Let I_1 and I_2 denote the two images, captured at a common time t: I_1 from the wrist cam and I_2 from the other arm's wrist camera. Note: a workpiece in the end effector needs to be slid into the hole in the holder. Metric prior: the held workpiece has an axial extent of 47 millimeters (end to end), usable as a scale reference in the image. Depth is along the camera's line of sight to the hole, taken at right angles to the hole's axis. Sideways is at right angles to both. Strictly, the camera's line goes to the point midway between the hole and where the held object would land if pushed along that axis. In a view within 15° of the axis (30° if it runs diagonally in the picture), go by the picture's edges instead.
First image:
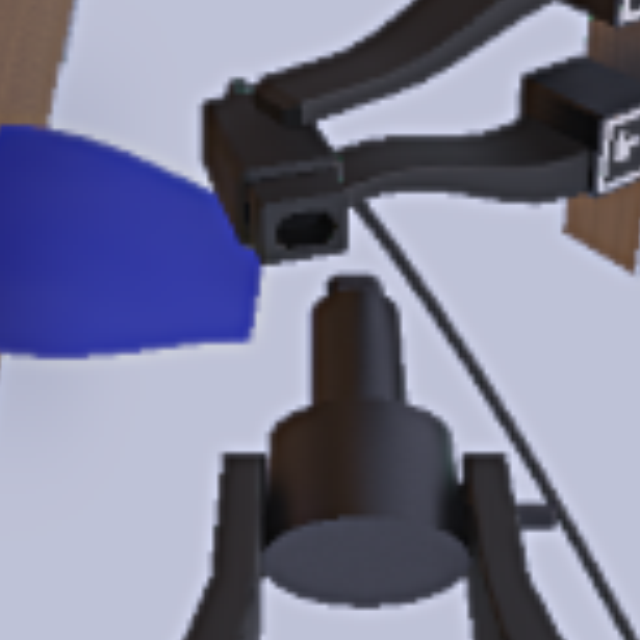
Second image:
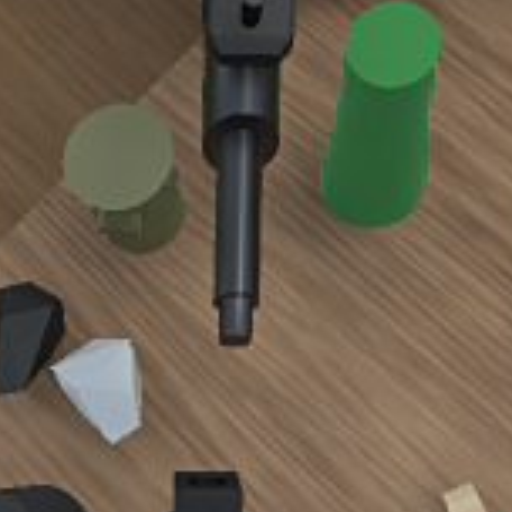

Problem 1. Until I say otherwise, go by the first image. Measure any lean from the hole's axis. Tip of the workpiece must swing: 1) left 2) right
1
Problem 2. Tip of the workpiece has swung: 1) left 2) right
2
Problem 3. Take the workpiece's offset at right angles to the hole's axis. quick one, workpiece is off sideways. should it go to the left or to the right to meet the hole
to the left
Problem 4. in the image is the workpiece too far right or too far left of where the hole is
too far right
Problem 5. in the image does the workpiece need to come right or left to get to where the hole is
left
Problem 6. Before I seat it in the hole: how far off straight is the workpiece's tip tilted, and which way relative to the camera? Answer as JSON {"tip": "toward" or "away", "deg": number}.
{"tip": "away", "deg": 9}
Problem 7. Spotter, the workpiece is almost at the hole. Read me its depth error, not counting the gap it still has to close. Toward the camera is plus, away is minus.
+4 mm
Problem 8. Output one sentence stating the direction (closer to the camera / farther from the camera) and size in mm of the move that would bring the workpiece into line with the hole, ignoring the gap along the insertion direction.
Move it 4 mm farther from the camera.
